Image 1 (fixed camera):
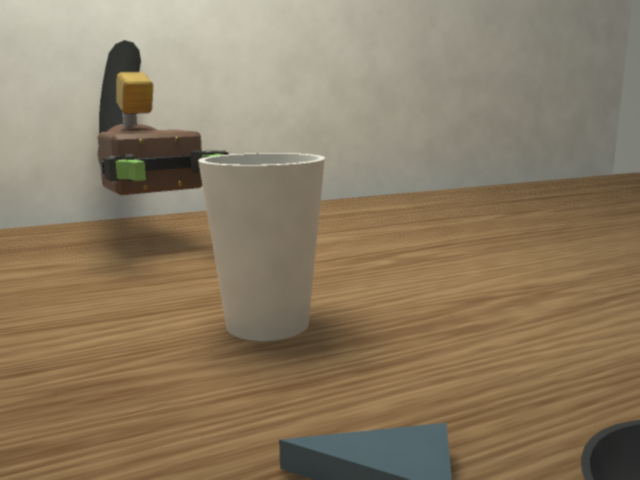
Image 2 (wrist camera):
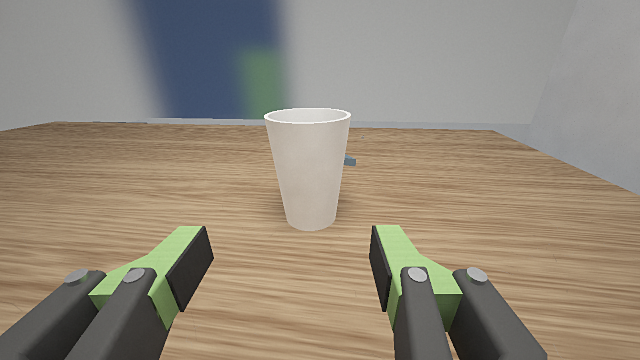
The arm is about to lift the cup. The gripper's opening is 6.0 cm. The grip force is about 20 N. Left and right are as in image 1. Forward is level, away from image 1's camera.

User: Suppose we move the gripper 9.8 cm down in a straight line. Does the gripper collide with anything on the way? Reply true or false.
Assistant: true
